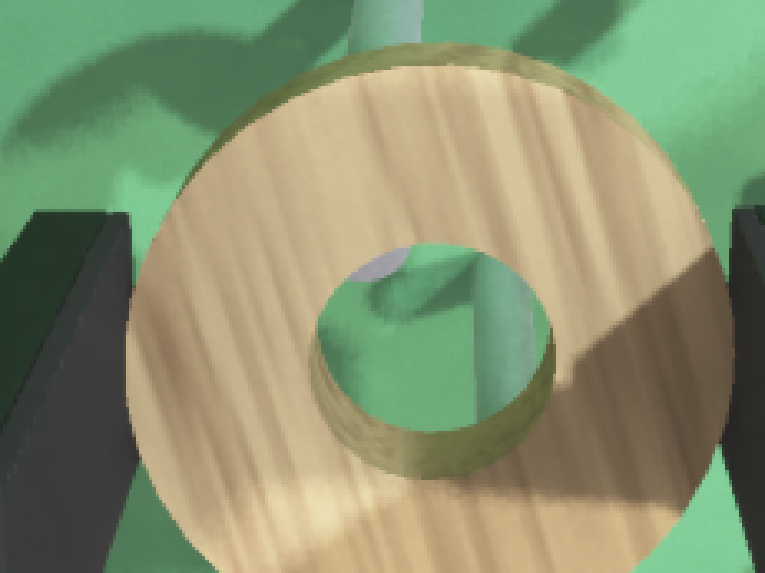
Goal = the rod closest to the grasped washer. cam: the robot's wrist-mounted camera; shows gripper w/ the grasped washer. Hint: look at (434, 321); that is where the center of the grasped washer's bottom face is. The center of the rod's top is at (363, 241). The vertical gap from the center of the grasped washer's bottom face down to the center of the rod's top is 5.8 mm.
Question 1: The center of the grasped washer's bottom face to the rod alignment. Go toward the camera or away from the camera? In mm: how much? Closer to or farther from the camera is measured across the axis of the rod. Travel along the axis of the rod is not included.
3.5 mm toward

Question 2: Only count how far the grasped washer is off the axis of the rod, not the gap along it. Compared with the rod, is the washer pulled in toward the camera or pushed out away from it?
Pushed out

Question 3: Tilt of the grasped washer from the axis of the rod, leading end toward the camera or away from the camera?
Away

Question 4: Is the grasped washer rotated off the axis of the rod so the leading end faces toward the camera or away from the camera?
Away

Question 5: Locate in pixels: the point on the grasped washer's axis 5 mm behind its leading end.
(433, 352)

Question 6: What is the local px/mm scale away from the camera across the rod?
9.2

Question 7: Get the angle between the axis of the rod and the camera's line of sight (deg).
38

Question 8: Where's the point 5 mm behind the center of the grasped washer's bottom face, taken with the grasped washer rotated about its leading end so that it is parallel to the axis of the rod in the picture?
(433, 363)
